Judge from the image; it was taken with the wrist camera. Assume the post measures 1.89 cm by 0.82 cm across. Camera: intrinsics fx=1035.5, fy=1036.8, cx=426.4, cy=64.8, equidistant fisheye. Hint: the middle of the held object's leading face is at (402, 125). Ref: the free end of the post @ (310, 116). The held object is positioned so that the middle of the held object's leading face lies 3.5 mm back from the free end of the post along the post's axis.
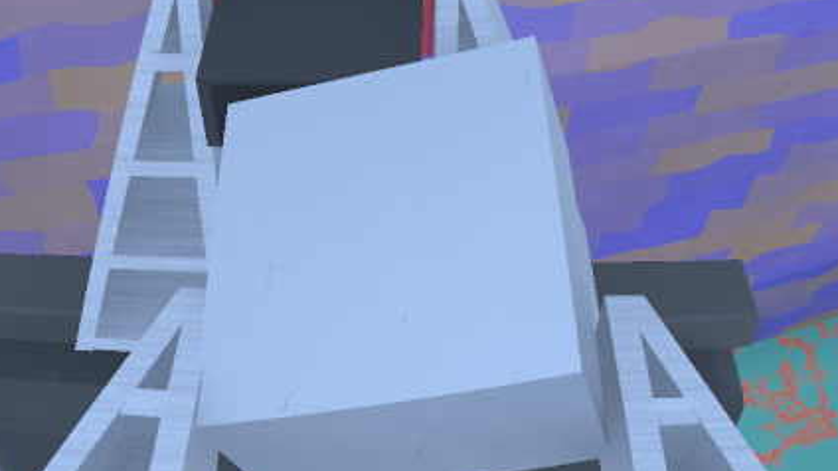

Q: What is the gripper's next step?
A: Tilt the held object's back end 2° to the left and 3° nearer to the camera, pivoting on its leading end. Turn it 17° clockwise, as seen from its back end. Shift the held object 7.7 mm to the left and 3.3 mm further from the camera. Then push it straight on.
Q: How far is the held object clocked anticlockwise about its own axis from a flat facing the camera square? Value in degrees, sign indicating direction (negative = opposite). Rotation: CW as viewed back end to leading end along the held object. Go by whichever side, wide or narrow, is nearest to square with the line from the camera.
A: 16
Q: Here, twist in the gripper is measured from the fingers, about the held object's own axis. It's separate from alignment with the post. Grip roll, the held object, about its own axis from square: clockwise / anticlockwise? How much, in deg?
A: anticlockwise, 17°
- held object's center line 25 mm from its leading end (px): (409, 408)
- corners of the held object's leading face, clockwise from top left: (228, 101), (534, 32), (567, 146), (292, 202)
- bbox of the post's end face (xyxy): [195, 79, 421, 151]
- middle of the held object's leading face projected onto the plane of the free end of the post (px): (403, 95)
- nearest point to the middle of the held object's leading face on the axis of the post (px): (306, 146)
